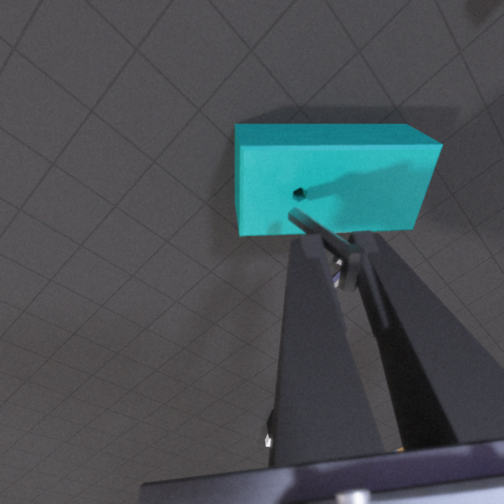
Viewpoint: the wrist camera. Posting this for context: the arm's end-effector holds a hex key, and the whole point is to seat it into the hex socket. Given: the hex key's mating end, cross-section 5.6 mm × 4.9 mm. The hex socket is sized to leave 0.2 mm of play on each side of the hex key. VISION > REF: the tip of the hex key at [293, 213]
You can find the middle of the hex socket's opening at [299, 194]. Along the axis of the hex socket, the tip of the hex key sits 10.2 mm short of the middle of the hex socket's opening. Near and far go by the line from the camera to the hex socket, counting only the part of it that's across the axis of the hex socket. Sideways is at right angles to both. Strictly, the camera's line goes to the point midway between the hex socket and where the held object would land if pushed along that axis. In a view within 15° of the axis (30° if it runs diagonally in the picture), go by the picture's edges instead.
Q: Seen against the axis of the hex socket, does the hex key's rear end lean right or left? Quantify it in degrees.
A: Right, 20 degrees
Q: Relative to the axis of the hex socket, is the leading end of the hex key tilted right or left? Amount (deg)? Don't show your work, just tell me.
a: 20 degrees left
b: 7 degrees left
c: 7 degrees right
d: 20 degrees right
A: a
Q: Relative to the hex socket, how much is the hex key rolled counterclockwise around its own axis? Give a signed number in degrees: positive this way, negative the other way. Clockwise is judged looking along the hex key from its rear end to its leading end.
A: 2
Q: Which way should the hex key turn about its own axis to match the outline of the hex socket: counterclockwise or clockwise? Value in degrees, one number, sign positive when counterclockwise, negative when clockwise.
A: -2
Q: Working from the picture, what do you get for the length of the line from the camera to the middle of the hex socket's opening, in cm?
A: 12.7 cm
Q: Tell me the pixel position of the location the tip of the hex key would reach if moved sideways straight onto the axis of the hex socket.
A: [306, 207]
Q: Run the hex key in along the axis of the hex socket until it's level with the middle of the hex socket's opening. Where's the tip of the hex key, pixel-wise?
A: [287, 200]
